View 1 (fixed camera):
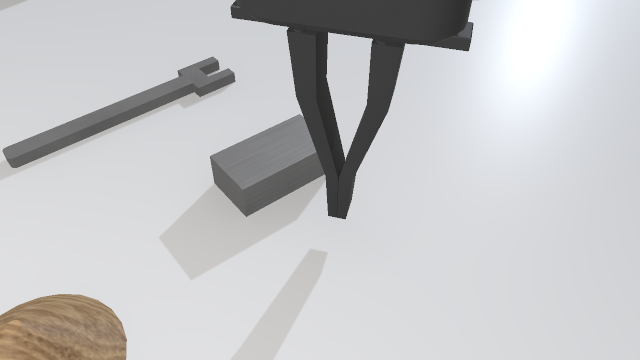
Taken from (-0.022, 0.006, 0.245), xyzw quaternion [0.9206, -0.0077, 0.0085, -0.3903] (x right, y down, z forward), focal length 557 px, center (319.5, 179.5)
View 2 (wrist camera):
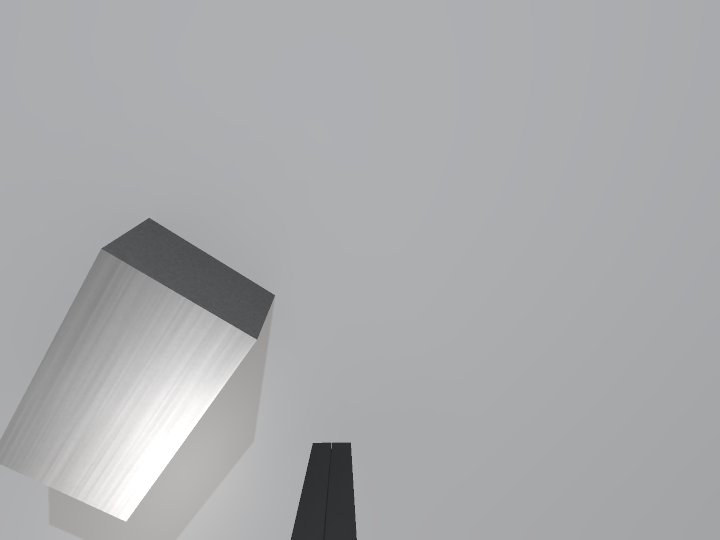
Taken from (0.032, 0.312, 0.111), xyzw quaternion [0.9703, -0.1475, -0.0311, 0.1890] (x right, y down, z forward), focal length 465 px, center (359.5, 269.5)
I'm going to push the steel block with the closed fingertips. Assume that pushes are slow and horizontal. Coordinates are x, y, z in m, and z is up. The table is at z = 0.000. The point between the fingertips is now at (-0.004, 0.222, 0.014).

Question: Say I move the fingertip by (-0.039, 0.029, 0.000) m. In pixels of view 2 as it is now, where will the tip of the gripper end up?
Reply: (153, 417)

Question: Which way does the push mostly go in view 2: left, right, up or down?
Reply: left

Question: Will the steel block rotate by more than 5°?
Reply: Yes.
